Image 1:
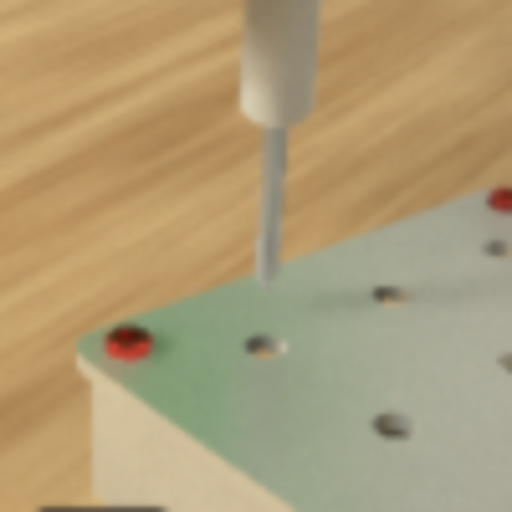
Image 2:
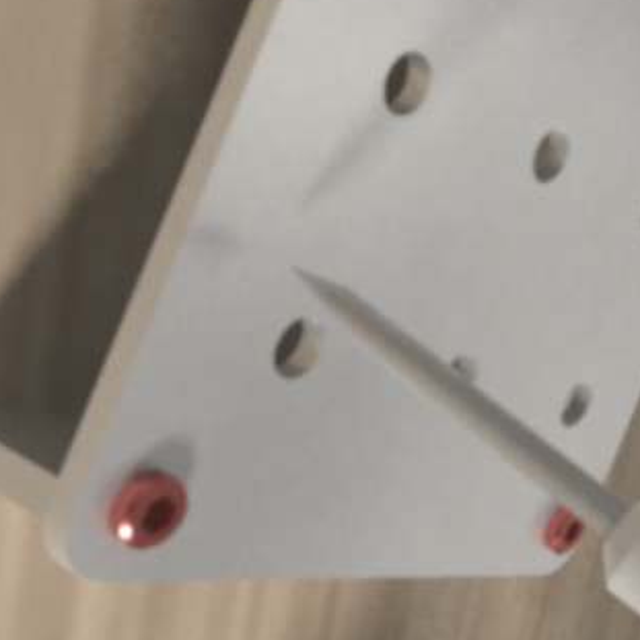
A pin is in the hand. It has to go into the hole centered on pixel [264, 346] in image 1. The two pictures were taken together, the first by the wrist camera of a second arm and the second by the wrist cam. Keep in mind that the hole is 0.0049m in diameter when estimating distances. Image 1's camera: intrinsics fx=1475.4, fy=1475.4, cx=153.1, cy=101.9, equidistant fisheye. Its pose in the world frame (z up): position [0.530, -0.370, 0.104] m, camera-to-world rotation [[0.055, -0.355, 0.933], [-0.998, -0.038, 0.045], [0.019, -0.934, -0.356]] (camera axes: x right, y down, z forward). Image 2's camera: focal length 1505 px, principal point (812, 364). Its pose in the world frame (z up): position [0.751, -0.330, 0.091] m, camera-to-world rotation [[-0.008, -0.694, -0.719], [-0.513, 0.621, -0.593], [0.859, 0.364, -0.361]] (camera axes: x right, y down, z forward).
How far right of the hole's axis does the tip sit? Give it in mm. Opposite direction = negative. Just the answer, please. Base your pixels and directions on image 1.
-0.3
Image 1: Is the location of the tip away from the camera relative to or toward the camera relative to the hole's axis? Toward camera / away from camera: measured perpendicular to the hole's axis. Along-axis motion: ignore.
Away
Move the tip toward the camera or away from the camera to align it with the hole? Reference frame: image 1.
Toward
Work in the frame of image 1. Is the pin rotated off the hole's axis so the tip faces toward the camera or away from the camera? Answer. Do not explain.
Away
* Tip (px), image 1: (265, 292)
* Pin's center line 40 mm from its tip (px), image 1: (281, 28)
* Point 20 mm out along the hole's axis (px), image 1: (274, 184)
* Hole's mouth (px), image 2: (299, 348)
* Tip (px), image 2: (292, 268)
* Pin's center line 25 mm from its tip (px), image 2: (582, 494)
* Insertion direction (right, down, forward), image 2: [-0.86, -0.36, 0.36]
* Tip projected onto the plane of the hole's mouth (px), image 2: (267, 257)
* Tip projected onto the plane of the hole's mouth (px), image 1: (264, 309)
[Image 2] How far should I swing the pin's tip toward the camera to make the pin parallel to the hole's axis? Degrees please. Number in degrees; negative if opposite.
-18.2
